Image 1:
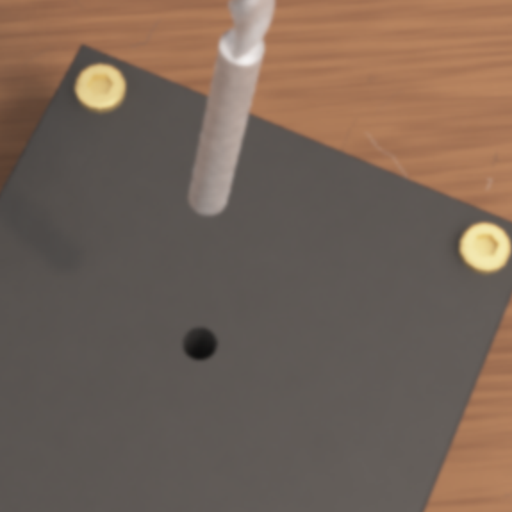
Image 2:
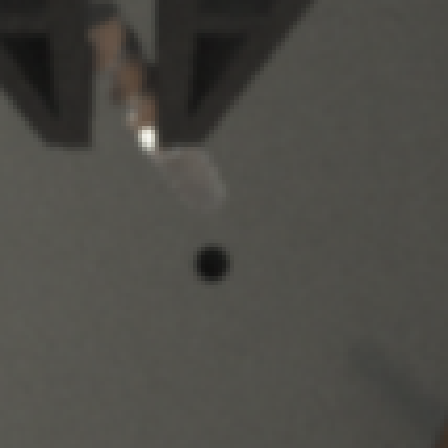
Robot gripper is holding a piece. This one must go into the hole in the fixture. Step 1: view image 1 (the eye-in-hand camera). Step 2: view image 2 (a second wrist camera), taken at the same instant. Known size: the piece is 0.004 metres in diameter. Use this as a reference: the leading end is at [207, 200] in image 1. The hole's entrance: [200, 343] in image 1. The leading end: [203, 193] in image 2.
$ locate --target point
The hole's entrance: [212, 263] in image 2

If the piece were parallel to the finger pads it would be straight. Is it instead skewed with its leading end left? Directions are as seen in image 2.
no
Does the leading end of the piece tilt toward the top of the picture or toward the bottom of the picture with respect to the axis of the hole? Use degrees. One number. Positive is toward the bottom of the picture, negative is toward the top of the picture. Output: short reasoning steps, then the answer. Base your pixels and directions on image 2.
Leading end at [203, 193]
50 mm back along its center line: [127, 76]
If it were straight, that would be at [196, 13]
The difference has a component of 59.2 px toward the bottom of the picture
At about 13.89 px/mm, that's 59.2 / 13.89 = 4.3 mm
Its top leans asin(4.3 / 50) = 5° that way, so its leading end points toward the top of the picture
So: -5
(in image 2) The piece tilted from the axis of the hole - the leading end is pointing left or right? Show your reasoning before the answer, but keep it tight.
Leading end at [203, 193]
50 mm back along its center line: [127, 76]
If it were straight, that would be at [196, 13]
The difference has a component of 69.4 px left
At about 14.41 px/mm, that's 69.4 / 14.41 = 4.8 mm
Its top leans asin(4.8 / 50) = 6° that way, so its leading end points right
So: right
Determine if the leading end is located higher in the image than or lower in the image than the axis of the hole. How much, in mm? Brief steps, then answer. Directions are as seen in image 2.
Leading end at [203, 193], hole at [212, 263]
Gap along the axis ≈ 40.9 mm
Pushed straight in, it lands at [207, 281]
Its miss has a component of 17.7 px toward the bottom of the picture
Scale that way ≈ 8.47 px/mm
Offset = 17.7 / 8.47 = 2.1 mm
So: lower, 2.1 mm
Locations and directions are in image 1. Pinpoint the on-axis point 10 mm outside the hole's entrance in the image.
[200, 317]
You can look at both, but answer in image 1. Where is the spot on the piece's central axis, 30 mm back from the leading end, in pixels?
[242, 42]
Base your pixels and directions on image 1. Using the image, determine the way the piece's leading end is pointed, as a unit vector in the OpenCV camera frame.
[-0.14, 0.47, 0.87]
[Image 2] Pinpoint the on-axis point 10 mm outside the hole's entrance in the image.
[211, 244]
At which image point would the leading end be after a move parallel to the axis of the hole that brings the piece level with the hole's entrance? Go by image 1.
[204, 327]
